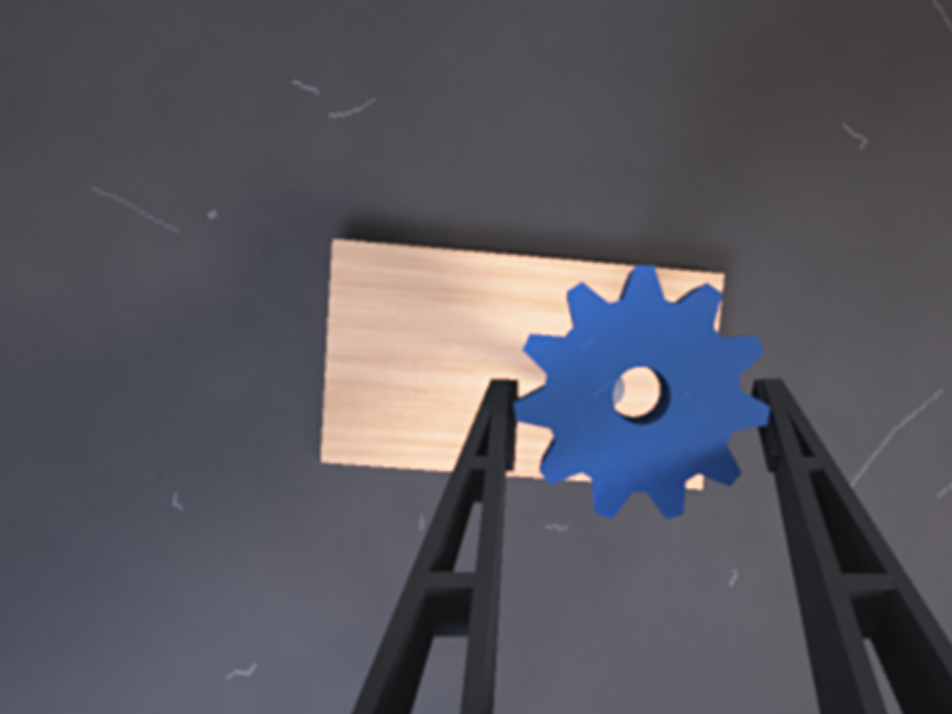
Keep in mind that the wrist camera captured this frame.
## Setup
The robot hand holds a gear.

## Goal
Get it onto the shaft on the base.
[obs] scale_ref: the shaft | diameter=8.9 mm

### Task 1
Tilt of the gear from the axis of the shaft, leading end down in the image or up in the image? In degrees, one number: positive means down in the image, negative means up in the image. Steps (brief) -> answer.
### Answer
Leading end at (633, 390)
10 mm back along its center line: (637, 393)
If it were straight, that would be at (641, 392)
The difference has a component of 0.4 px down in the image
At about 4.96 px/mm, that's 0.4 / 4.96 = 0.1 mm
Its tail end leans asin(0.1 / 10) = 1° that way, so its leading end points up in the image
So: -1
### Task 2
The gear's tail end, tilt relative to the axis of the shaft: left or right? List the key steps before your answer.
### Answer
Leading end at (633, 390)
10 mm back along its center line: (637, 393)
If it were straight, that would be at (641, 392)
The difference has a component of 3.8 px left
At about 4.93 px/mm, that's 3.8 / 4.93 = 0.8 mm
Its tail end leans asin(0.8 / 10) = 5° that way, so its leading end points right
So: left
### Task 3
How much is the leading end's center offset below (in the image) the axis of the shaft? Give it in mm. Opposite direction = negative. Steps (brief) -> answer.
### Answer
Leading end at (633, 390), shaft at (606, 388)
Gap along the axis ≈ 20.1 mm
Pushed straight on, it lands at (619, 385)
Its miss has a component of 2.9 px up in the image
Scale that way ≈ 4.2 px/mm
Offset = 2.9 / 4.2 = 0.7 mm
So: -0.7
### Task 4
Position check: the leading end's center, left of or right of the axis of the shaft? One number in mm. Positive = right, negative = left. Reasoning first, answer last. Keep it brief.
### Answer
Leading end at (633, 390), shaft at (606, 388)
Gap along the axis ≈ 20.1 mm
Pushed straight on, it lands at (619, 385)
Its miss has a component of 13.1 px right
Scale that way ≈ 4.18 px/mm
Offset = 13.1 / 4.18 = 3.1 mm
So: 3.1
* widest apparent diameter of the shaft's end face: 38 px
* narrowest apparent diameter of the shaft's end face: 37 px
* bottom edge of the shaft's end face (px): (606, 407)
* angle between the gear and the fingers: 40°
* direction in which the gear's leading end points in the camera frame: [0.01, -0.12, 0.99]
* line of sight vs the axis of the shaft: 8°
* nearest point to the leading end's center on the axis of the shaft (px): (618, 393)
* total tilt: 4°
